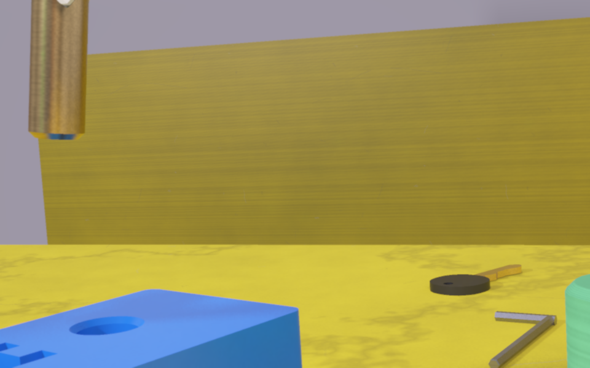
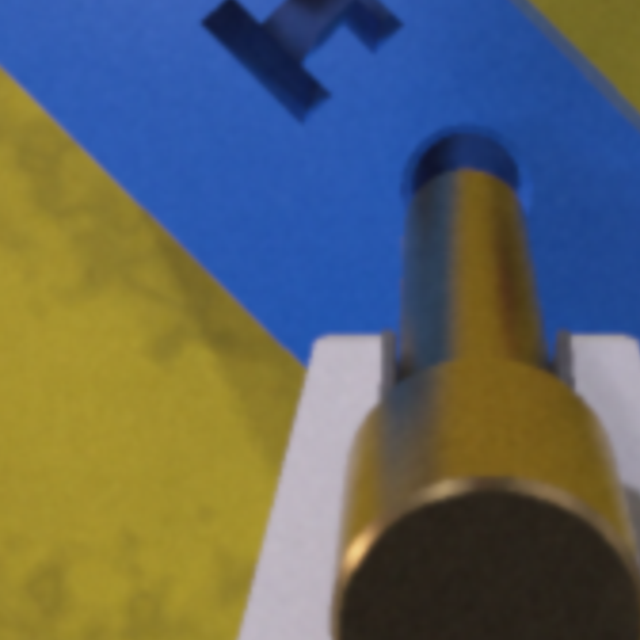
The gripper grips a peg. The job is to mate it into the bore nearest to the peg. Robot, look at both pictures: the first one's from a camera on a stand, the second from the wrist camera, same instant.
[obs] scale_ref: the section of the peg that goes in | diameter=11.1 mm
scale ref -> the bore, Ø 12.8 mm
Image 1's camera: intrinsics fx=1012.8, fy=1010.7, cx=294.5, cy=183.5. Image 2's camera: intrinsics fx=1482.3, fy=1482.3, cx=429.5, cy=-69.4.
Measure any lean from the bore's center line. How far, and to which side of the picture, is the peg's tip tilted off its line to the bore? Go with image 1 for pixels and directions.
6° to the left

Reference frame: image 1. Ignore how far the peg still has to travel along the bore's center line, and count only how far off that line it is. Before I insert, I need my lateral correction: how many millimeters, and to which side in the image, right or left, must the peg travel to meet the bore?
6.8 mm, right
